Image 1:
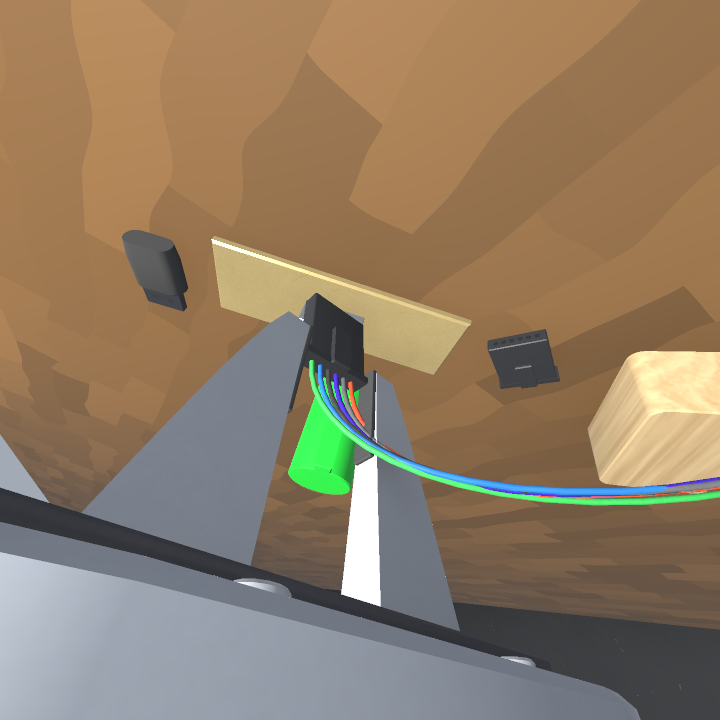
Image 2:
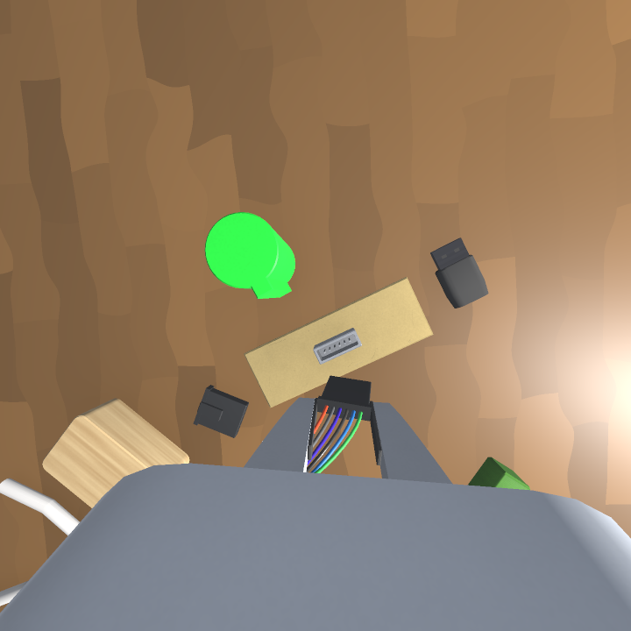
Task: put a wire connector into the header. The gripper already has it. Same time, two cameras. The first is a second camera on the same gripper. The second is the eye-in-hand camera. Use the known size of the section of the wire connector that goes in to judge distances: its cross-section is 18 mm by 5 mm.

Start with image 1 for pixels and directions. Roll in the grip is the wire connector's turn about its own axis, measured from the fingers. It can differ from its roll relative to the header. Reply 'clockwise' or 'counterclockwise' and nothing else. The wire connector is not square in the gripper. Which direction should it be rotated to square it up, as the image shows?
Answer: counterclockwise
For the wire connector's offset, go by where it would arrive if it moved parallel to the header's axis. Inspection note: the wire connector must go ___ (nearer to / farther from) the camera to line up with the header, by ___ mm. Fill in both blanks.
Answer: Farther from, 15.8 mm
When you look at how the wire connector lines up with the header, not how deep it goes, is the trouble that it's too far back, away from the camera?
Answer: No
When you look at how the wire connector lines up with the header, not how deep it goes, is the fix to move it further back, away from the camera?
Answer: Yes
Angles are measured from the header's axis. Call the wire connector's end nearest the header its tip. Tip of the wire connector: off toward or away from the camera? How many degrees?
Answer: Away, 4.8°
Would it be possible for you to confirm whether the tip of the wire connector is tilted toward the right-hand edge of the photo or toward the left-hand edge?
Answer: It is tilted toward the left-hand edge.
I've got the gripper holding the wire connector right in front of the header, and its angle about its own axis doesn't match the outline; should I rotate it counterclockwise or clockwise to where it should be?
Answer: Rotate it 30.6° counterclockwise.
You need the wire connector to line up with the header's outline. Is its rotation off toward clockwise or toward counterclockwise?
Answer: It's off toward clockwise.
